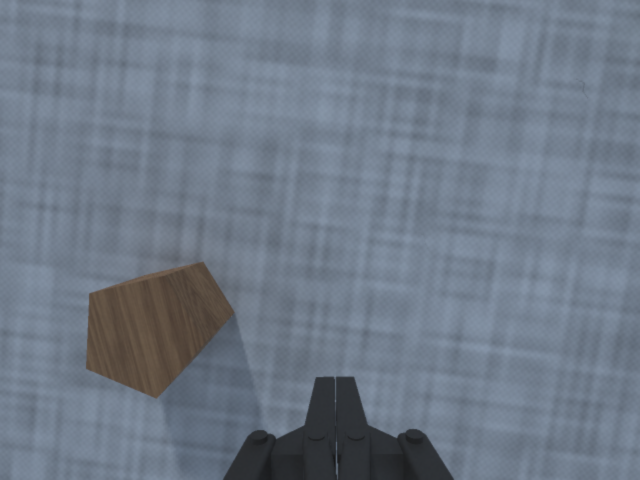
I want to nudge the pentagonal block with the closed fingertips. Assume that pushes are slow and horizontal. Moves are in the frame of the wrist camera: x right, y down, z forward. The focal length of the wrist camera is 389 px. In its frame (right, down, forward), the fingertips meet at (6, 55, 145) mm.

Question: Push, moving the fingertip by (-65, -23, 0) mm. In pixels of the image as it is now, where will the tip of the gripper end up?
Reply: (162, 325)

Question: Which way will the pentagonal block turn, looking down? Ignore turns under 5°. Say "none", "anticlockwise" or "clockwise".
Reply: clockwise

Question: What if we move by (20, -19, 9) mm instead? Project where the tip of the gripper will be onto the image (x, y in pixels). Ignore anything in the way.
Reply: (384, 331)

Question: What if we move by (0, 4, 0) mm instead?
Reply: (335, 400)
